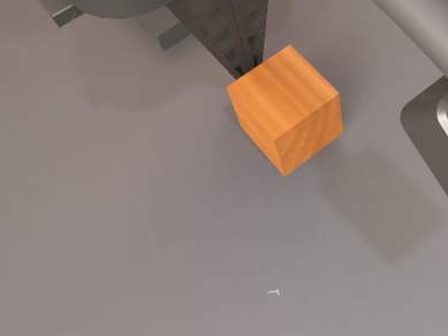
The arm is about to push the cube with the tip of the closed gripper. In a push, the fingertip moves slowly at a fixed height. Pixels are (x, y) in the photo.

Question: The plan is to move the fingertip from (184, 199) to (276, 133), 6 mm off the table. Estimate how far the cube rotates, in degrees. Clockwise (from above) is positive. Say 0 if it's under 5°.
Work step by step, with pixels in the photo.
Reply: In the photo, it goes mostly right.
The center of mass is at (287, 111). Projected to the push's height, it's at (290, 123).
The push's line passes through the center of mass.
Pushing right, through the center of mass, slides it with almost no turn.
Answer: 0
